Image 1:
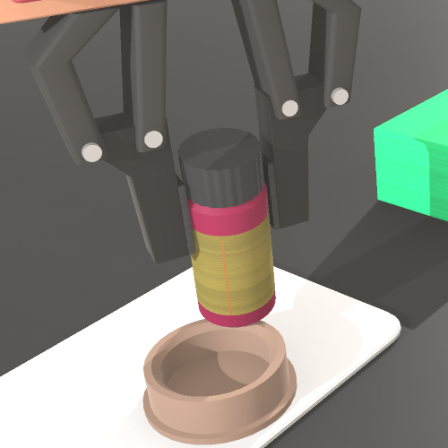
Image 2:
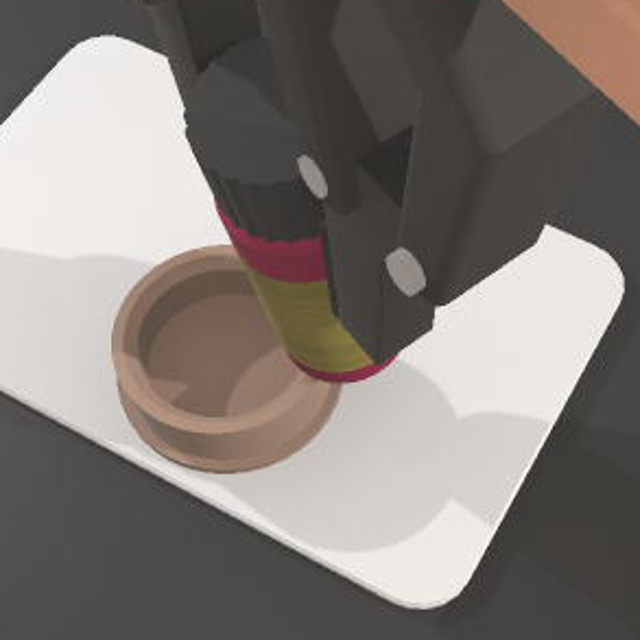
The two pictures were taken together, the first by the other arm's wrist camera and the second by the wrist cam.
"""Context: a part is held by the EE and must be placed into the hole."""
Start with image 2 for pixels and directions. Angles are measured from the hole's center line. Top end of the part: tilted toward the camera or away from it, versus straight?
Toward
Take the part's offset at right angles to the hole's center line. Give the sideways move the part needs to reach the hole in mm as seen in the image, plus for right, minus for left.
-22.5 mm
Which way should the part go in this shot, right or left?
It should go left.
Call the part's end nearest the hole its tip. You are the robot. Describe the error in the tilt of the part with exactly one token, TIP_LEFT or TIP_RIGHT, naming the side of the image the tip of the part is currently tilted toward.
TIP_RIGHT
